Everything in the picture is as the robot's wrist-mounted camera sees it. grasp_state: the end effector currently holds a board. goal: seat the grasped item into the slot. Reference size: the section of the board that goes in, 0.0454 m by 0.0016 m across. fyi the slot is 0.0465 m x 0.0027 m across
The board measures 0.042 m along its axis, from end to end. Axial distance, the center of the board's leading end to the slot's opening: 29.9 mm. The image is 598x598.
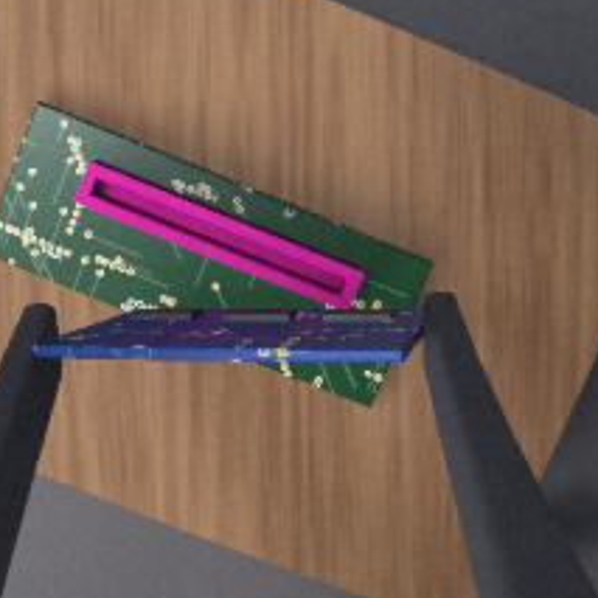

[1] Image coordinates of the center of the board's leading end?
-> [284, 313]
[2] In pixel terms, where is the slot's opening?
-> [219, 237]
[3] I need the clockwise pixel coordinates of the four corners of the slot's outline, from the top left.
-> [97, 179], [346, 280], [340, 295], [91, 194]
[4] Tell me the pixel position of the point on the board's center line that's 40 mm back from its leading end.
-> [214, 352]
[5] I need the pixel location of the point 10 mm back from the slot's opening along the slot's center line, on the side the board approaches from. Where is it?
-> [216, 245]
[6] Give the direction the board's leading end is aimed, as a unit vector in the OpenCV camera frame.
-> [0.16, -0.04, 0.99]
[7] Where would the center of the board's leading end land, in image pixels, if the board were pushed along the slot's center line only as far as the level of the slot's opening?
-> [283, 280]
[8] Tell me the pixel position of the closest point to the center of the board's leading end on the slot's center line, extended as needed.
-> [209, 264]
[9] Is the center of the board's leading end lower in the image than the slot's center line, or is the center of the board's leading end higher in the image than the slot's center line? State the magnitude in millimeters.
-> Lower, 8 mm
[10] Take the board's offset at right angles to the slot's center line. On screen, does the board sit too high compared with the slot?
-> No
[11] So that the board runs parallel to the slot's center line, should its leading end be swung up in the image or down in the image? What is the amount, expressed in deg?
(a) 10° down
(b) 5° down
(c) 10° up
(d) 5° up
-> d
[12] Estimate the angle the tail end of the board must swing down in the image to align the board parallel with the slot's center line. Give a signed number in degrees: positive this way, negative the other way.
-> 5
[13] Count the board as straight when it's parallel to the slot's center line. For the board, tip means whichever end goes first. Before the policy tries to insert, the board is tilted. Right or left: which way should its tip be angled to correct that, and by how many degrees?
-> Left, 12 degrees
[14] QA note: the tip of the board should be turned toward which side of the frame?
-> Left
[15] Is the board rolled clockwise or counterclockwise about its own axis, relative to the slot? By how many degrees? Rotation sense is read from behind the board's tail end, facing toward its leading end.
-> Counterclockwise, 24°
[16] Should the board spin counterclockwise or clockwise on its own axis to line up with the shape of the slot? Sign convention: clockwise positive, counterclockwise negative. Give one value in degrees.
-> 24
